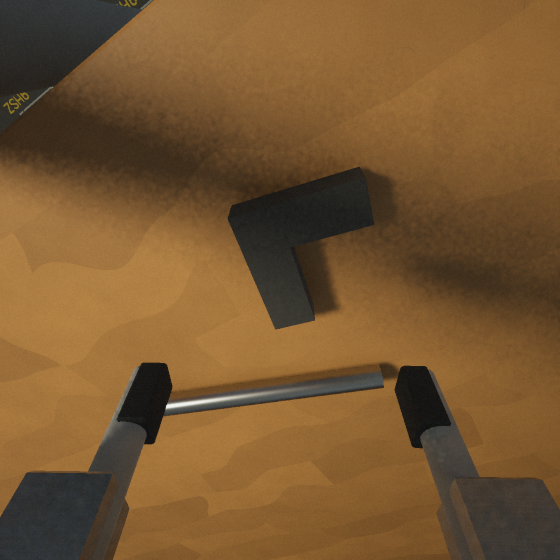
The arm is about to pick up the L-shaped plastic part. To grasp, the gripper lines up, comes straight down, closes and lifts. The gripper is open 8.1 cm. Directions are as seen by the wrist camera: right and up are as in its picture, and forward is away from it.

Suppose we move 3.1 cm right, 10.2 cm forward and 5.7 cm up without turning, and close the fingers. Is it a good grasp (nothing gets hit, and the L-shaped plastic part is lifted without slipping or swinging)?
No

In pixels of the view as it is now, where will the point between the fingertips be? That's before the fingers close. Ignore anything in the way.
(330, 245)

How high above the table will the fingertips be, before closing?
0.7 cm

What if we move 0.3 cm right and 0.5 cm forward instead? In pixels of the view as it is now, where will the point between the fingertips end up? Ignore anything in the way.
(291, 373)

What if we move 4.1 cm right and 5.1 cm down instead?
(396, 520)

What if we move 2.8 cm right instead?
(361, 376)

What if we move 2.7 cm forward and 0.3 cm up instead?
(282, 353)

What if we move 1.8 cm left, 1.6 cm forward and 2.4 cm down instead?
(239, 425)

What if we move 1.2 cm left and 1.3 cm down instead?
(250, 412)
